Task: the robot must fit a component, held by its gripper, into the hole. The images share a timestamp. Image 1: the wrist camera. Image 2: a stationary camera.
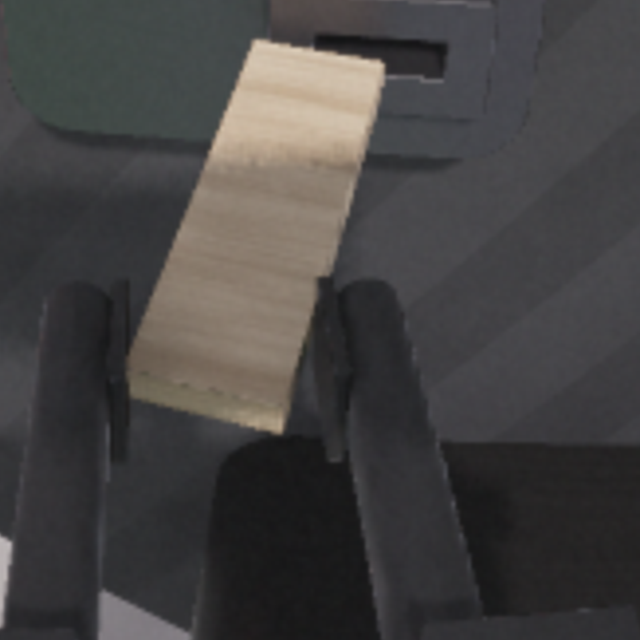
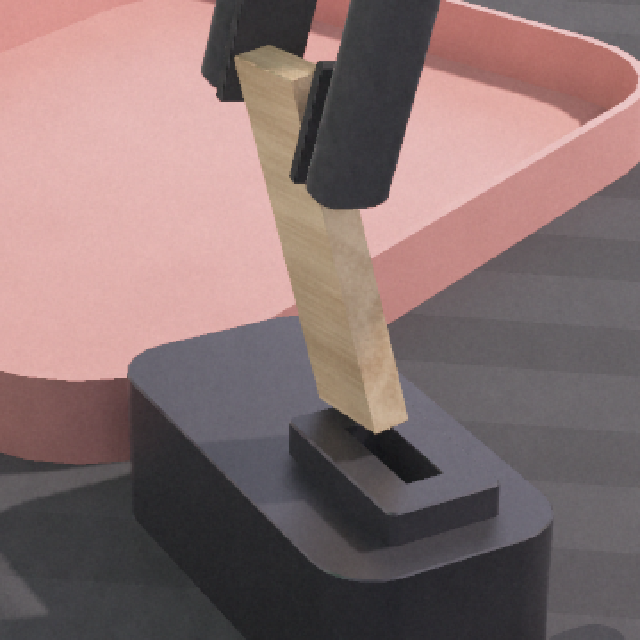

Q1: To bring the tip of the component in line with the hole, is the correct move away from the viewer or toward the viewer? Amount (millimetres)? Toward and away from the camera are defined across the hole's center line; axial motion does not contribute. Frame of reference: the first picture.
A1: 0 mm
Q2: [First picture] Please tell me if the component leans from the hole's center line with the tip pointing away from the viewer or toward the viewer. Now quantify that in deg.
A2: Toward, 10°
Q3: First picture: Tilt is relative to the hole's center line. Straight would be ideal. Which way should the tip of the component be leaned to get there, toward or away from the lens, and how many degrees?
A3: Away from the lens, 10°
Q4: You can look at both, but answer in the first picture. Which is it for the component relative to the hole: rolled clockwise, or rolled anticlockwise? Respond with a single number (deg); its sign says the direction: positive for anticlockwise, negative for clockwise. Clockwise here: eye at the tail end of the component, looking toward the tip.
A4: 0
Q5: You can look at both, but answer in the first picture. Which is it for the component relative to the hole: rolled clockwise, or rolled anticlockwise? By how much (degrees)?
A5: 0°
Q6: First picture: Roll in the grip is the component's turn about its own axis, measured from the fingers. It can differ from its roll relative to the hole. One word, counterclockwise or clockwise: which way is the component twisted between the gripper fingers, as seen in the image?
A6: counterclockwise
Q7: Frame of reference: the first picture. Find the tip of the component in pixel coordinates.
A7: (318, 65)
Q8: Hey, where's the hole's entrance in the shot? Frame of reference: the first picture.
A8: (380, 57)
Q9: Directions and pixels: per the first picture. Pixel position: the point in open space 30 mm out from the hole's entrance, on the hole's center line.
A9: (377, 180)
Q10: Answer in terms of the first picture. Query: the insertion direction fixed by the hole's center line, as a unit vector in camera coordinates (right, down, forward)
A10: [0.15, -0.52, 0.84]
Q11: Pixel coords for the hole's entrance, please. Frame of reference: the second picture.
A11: (393, 449)
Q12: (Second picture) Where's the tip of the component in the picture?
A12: (363, 409)
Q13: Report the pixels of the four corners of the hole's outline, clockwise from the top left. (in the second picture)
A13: (344, 427), (379, 418), (442, 473), (406, 483)
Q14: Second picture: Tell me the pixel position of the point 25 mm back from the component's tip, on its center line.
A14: (330, 273)
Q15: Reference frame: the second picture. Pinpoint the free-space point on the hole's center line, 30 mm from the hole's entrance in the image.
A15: (396, 285)
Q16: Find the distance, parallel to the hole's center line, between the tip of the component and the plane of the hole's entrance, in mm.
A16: 3 mm
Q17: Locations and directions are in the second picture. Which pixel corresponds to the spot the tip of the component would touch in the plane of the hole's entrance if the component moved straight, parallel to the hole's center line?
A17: (363, 425)
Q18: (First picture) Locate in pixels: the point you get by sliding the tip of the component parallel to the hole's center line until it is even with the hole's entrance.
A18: (319, 55)
